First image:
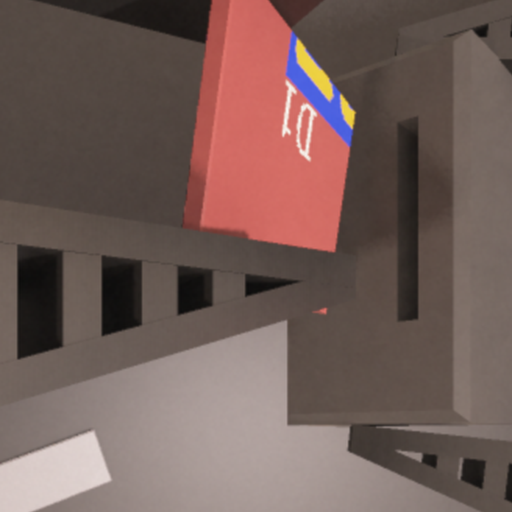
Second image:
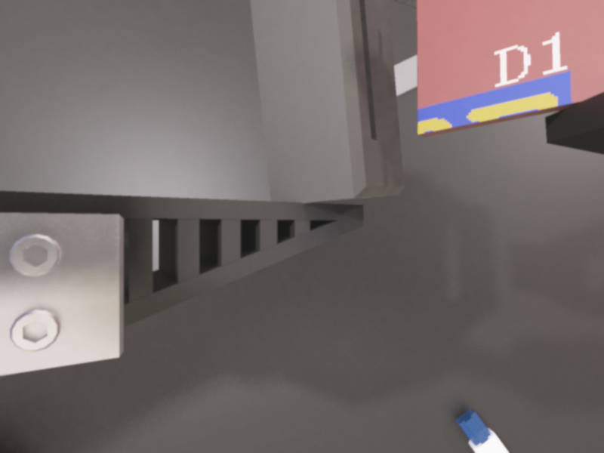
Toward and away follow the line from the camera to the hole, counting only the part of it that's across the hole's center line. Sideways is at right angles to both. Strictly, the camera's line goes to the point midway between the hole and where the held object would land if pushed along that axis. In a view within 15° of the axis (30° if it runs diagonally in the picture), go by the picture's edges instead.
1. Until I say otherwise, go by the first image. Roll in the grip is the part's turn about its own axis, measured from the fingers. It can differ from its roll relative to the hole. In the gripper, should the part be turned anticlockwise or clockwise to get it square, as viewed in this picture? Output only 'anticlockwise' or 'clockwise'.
anticlockwise
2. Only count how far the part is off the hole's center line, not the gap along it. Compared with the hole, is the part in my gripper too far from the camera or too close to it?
It's too far from the camera.
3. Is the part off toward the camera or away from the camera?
away from the camera
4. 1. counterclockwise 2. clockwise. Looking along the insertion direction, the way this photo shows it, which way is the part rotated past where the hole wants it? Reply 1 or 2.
2
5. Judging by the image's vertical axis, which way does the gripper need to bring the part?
Up
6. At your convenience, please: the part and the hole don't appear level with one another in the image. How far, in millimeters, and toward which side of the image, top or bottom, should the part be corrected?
Toward the top, 3.0 mm
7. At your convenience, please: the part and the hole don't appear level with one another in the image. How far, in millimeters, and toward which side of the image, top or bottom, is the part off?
Toward the bottom, 3.0 mm
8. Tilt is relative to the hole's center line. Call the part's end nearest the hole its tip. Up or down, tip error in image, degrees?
Down 6.9°
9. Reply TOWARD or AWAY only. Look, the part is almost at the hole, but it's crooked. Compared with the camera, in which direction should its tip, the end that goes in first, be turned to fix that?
TOWARD
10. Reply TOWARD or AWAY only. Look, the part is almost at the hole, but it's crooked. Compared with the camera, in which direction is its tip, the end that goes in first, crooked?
AWAY
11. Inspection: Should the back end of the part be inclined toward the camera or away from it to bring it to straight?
The back end should be inclined 10.6° away from the camera.
